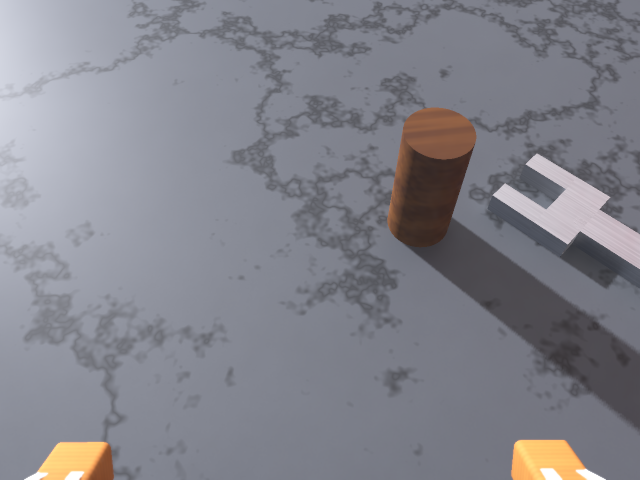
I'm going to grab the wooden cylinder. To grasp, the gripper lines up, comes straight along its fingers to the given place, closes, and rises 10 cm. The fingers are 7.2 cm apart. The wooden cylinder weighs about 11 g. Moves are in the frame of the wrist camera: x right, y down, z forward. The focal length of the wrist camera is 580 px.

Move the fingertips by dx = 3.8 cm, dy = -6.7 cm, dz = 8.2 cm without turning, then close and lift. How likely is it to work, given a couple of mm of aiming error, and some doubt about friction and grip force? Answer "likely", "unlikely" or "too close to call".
likely

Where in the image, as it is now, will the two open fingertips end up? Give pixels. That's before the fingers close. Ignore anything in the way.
[321, 153] and [544, 154]
